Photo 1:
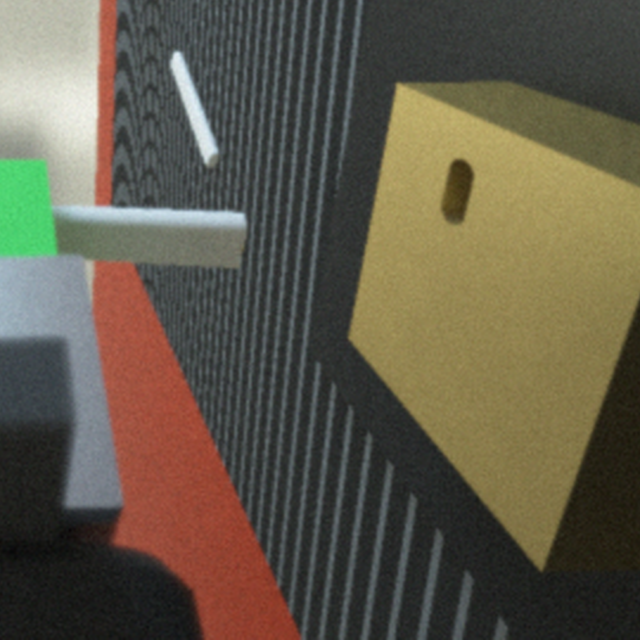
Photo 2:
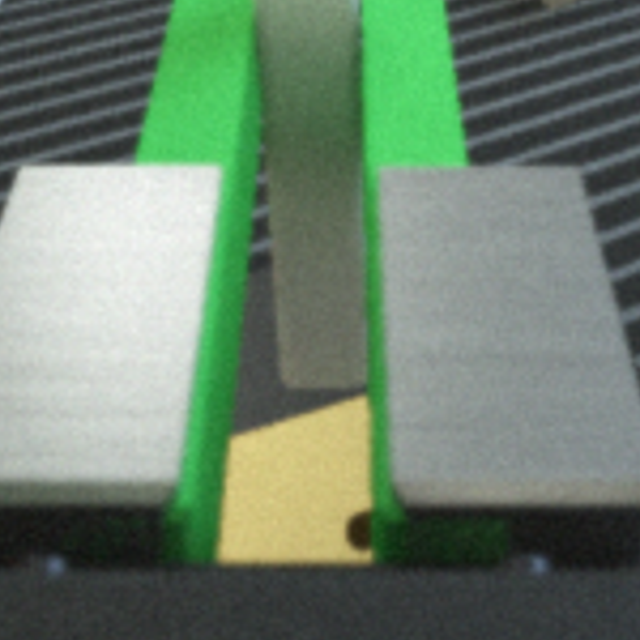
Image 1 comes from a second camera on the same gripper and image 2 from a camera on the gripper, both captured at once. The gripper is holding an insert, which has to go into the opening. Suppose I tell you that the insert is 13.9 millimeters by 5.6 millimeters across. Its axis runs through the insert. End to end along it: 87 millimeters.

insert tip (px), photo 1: (239, 240)
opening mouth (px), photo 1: (456, 192)
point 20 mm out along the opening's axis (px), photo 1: (359, 193)
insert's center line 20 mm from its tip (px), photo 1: (141, 236)
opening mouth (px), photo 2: (385, 523)
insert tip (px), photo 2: (326, 372)
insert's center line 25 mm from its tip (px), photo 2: (319, 237)
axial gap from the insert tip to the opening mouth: 43.4 mm
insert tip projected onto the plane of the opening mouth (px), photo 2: (328, 546)
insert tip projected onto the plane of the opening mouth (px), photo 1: (447, 237)
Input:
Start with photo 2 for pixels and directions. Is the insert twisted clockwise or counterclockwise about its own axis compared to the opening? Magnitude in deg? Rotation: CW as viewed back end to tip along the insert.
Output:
clockwise, 17.7 degrees
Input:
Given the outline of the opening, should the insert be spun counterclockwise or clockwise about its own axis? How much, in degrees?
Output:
counterclockwise, 17.7 degrees
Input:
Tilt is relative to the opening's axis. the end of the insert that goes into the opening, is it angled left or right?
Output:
right
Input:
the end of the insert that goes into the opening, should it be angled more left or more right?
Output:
left
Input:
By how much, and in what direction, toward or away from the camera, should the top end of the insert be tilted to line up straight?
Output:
6.3° toward the camera
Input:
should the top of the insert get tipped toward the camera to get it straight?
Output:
yes
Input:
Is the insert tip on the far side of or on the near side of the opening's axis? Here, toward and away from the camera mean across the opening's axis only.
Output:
near side
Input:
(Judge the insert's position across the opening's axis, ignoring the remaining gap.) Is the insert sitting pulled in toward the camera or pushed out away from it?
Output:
Pulled in toward the camera, 3.7 mm.
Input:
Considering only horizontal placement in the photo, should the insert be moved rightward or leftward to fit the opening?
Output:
It should be moved rightward.
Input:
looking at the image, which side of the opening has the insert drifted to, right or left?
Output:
left
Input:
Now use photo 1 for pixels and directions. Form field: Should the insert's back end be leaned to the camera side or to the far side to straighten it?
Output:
The back end should be leaned 6.0° to the camera side.
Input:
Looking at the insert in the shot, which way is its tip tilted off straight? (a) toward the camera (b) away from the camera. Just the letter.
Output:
a
